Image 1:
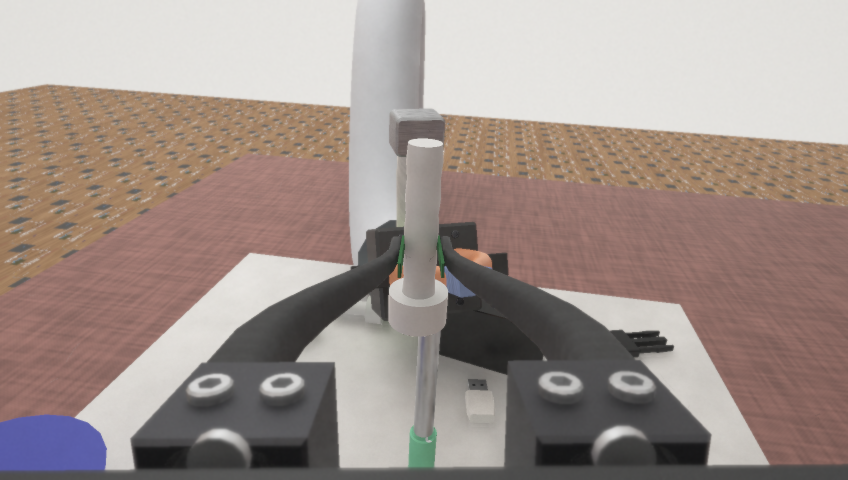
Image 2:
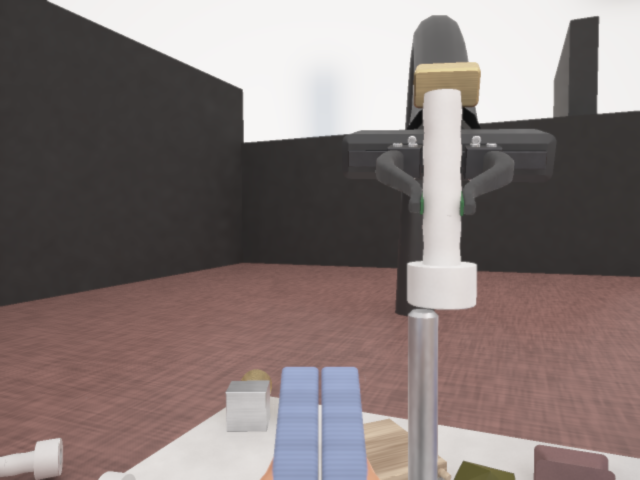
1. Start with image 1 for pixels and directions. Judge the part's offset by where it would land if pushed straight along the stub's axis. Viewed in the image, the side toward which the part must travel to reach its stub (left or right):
Right
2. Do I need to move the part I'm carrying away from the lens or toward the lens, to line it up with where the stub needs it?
I need to move it away from the lens.
